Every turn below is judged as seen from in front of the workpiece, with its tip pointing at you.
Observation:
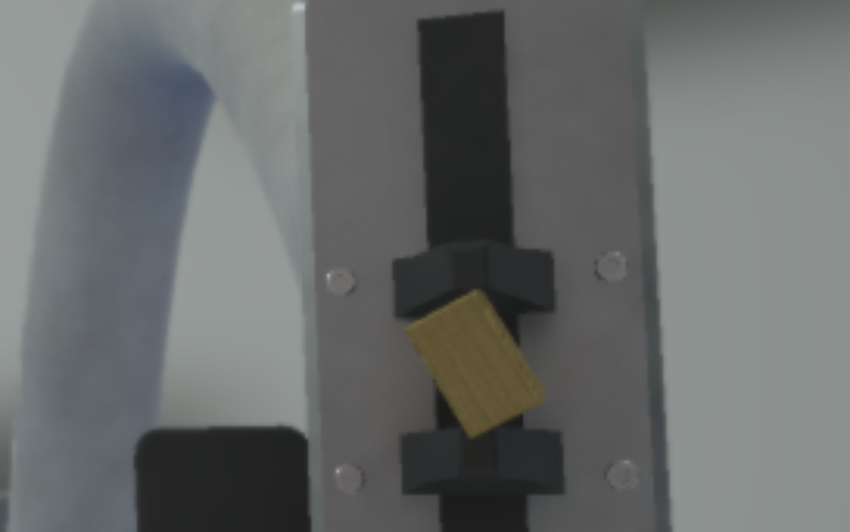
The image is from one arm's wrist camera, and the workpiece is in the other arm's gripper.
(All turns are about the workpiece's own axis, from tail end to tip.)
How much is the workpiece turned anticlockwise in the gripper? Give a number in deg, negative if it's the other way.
27
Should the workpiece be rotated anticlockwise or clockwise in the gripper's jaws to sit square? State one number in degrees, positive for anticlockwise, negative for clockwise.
-27
